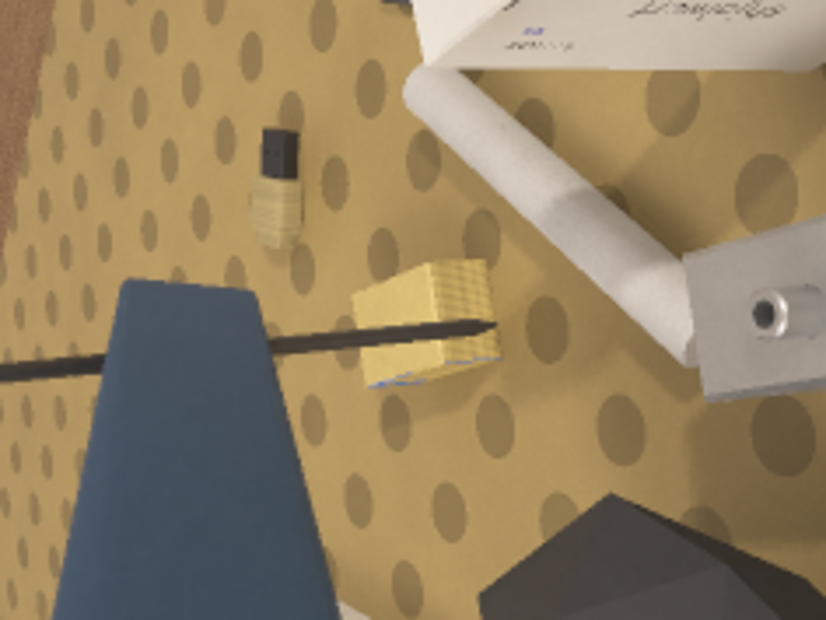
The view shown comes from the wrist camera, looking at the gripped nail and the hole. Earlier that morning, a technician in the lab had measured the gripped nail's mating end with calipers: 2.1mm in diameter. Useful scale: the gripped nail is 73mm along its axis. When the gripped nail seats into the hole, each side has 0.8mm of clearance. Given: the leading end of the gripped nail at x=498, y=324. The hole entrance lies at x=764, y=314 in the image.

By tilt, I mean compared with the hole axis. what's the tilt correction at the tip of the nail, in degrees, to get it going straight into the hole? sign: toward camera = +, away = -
-2°
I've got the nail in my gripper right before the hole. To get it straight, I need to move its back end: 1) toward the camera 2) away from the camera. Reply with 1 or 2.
1
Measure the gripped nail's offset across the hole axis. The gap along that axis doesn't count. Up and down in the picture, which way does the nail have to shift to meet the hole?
Down
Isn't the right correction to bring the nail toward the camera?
Yes
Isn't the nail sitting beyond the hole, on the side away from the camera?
Yes
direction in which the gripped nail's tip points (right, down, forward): [0.92, -0.09, 0.38]
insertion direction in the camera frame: [0.91, -0.07, 0.41]
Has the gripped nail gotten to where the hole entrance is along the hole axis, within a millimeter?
no
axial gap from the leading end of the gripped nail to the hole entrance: 37.8 mm
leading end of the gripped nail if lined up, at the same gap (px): x=513, y=334
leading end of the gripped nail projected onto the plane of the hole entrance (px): x=747, y=305
